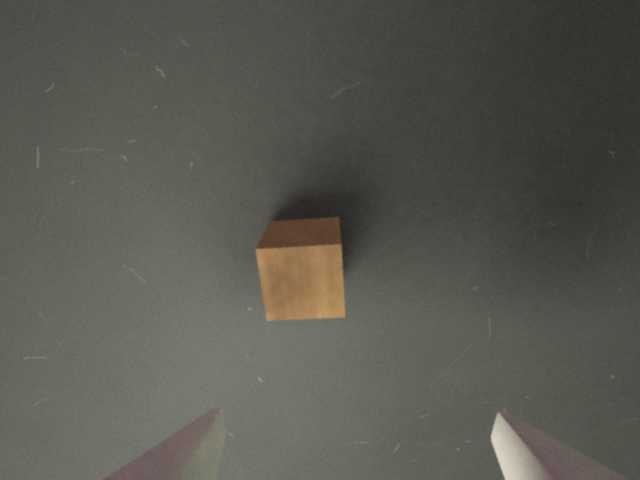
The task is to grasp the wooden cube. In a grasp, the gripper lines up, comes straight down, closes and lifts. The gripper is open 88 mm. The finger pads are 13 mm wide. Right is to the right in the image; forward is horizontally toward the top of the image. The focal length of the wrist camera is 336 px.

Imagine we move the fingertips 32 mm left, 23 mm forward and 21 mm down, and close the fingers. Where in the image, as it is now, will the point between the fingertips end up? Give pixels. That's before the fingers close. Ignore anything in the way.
[266, 324]

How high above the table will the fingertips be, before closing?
26 mm

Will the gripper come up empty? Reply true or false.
true

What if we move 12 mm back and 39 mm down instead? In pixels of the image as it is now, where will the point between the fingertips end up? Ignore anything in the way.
[349, 365]

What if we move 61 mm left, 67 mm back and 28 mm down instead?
[219, 470]

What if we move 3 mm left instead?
[348, 422]

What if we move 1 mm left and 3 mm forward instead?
[356, 416]

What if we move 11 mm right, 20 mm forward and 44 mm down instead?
[376, 298]

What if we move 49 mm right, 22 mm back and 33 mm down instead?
[461, 394]

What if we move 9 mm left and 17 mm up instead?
[331, 476]
